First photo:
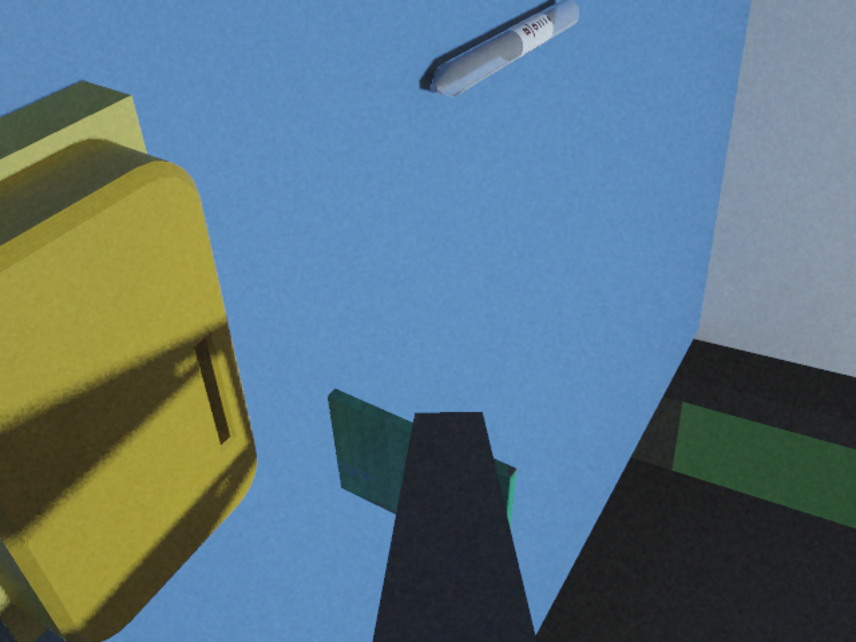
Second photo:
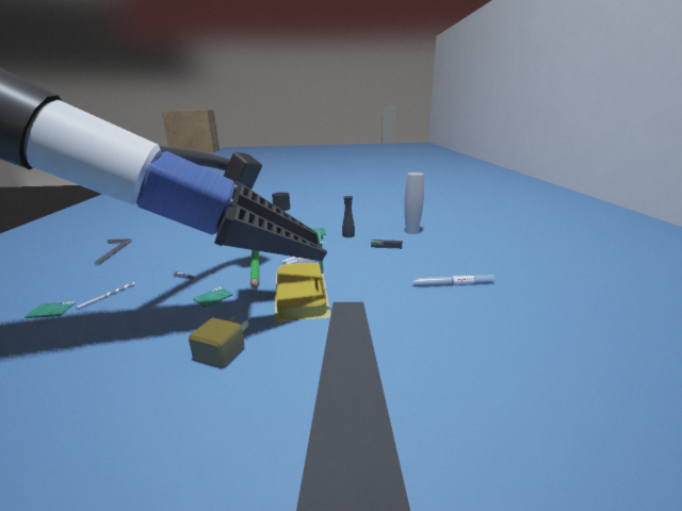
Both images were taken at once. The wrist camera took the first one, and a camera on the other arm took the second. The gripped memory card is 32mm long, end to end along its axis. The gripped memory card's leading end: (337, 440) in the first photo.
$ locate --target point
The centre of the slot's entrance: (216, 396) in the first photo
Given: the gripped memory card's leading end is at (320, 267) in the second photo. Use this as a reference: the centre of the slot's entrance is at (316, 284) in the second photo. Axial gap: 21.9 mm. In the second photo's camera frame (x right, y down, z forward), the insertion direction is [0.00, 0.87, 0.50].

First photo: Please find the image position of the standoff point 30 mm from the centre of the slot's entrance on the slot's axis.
(361, 465)

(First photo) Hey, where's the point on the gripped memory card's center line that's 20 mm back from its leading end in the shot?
(440, 489)

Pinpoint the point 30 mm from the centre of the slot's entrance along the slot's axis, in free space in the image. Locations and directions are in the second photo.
(315, 258)

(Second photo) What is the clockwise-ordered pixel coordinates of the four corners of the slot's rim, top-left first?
(314, 277), (316, 277), (318, 291), (316, 291)

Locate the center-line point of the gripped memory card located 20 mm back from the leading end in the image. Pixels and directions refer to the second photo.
(320, 248)

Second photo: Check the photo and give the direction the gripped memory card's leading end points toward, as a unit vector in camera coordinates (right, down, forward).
[0.00, 0.87, 0.50]

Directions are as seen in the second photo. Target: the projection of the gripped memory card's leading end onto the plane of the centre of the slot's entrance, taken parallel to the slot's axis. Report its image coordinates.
(321, 286)

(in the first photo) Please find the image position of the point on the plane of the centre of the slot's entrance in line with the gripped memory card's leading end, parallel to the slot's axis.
(236, 393)

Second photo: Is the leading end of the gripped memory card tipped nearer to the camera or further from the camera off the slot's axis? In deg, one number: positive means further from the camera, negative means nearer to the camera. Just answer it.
0

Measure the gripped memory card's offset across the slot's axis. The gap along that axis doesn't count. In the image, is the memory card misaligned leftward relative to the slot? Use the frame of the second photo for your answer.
No

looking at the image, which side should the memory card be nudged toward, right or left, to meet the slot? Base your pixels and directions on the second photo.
left

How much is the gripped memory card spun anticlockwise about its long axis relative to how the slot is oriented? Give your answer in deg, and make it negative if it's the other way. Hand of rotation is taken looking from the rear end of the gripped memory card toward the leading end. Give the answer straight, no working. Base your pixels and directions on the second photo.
2

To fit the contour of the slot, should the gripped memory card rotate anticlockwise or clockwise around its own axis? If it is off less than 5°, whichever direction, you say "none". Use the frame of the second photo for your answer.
none

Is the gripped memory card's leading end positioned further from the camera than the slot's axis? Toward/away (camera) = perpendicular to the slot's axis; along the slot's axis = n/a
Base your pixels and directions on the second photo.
No

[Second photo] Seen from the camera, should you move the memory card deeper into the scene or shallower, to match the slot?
Deeper

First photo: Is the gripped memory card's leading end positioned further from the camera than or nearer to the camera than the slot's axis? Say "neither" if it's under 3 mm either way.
Further

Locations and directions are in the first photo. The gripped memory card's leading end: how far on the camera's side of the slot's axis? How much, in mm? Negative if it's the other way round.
-5.1
